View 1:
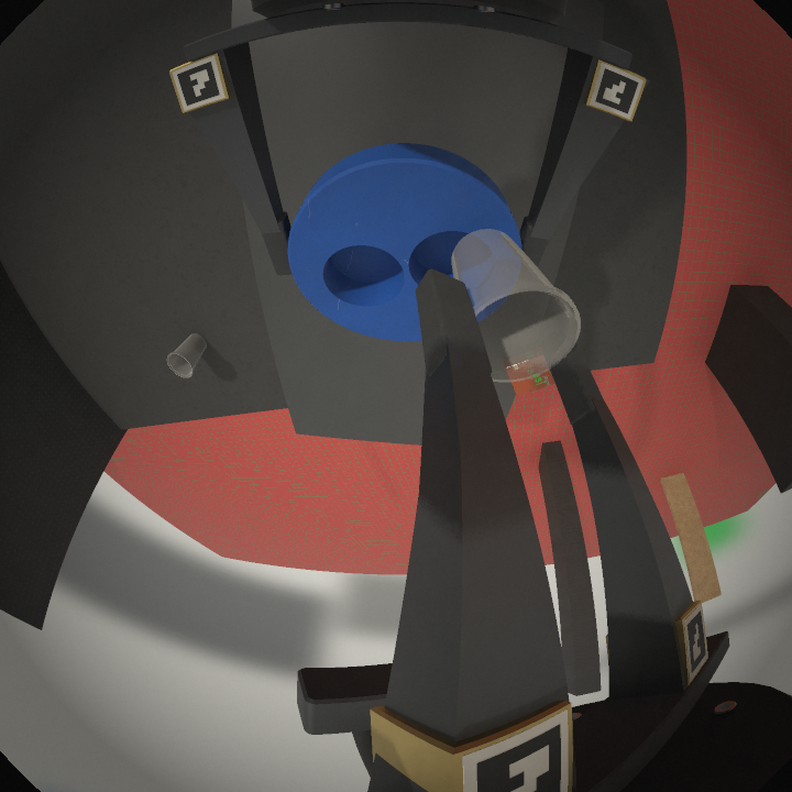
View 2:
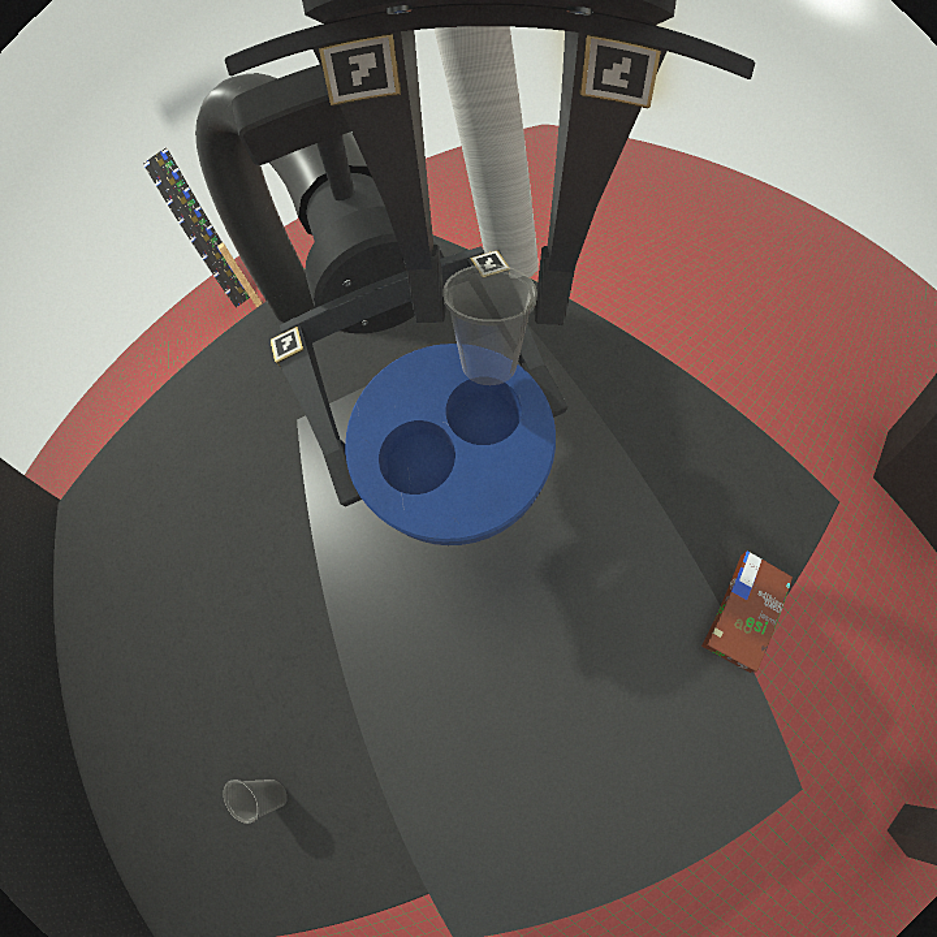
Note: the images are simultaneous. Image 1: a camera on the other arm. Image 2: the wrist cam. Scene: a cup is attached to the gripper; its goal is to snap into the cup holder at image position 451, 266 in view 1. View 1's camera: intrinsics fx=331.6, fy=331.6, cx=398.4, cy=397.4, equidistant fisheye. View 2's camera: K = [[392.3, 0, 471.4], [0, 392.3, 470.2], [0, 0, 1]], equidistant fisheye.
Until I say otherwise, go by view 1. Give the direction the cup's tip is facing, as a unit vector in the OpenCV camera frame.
[-0.04, -0.80, 0.59]
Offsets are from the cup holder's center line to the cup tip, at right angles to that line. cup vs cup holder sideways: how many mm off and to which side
12.9 mm, right
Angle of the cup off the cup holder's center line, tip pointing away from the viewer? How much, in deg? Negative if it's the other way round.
7
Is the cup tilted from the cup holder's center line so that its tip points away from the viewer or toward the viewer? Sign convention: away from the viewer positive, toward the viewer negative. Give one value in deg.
7
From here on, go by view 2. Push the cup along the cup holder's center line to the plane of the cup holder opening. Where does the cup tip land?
(489, 377)
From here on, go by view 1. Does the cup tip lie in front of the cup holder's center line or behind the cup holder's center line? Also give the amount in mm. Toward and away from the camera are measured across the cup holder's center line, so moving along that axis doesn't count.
10.9 mm in front
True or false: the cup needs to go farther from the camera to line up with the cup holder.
True
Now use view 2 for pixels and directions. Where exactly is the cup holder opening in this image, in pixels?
(483, 409)
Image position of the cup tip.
(489, 364)
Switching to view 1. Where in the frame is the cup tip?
(485, 259)
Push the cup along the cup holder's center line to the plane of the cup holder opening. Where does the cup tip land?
(480, 240)
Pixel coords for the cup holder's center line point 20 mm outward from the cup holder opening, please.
(455, 300)
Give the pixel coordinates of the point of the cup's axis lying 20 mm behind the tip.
(500, 292)
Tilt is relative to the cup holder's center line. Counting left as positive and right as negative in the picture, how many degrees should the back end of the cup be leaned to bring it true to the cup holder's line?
7°
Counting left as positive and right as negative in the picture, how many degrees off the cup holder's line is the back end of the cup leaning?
-7°
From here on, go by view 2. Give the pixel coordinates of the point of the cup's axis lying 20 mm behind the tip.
(489, 332)
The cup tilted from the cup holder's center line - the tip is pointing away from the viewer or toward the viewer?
toward
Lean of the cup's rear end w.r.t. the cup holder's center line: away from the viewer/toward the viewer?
away
